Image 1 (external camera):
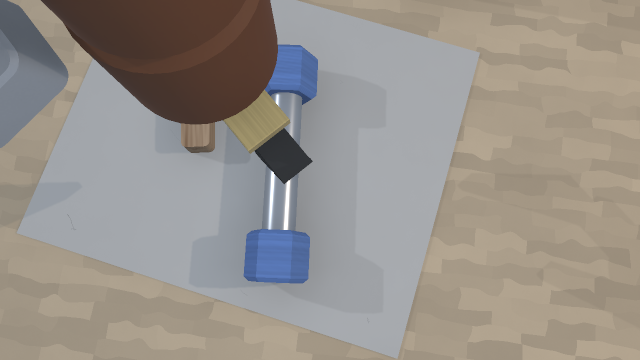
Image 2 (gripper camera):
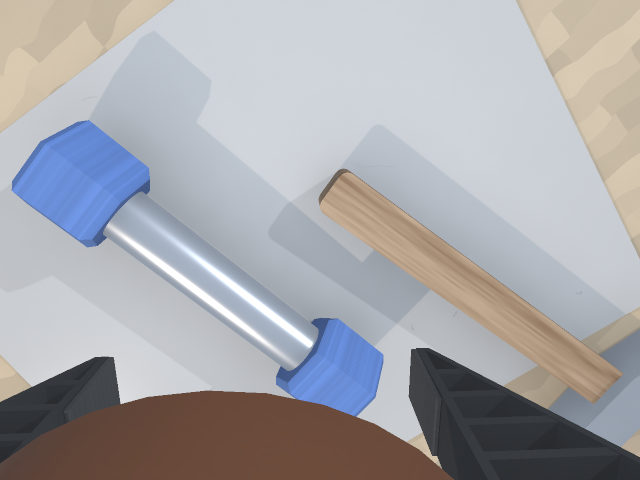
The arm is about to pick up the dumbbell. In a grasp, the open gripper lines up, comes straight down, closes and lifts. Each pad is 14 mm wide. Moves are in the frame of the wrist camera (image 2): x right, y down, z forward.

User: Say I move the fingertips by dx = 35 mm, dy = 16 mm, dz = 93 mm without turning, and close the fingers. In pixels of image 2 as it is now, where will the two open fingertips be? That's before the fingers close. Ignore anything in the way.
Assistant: [288, 350] and [442, 345]

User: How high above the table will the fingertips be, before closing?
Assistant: 24 mm

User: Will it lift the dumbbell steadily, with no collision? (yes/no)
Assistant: no

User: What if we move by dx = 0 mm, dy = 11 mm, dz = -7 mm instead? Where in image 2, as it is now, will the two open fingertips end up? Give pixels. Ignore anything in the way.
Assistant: [103, 439] and [415, 429]

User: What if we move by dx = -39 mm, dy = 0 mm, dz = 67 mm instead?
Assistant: [100, 326] and [280, 321]

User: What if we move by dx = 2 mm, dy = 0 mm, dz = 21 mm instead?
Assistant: [159, 358] and [402, 351]
